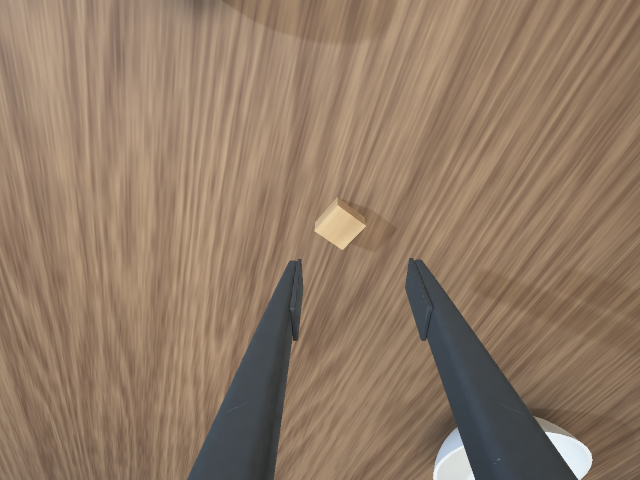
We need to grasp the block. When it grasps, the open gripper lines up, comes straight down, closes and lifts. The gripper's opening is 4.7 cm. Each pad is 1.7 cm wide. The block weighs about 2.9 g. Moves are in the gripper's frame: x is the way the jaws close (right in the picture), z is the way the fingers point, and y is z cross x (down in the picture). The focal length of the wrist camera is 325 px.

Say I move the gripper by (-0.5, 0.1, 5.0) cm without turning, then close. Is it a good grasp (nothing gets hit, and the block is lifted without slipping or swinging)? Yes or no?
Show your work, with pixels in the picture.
Open fingertips: (299, 223) and (380, 222)
Their height above the table: 0.6 cm
Way in: clear.
The fingers overlap it by 0.5 cm from their tips.
Width at the pads: 2.9 cm
Once gripped, the pads press on it head-on.
Weight: about 2.9 g
Center of mass: (339, 224), 0.1 cm horizontally from the middle of where it's gripped
The pads can hold that.
Answer: Yes

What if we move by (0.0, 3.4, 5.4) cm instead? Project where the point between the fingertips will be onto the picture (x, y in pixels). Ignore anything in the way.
(347, 264)

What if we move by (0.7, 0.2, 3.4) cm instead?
(363, 238)

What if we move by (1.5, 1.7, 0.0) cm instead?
(384, 302)

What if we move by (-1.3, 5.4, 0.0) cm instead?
(327, 353)
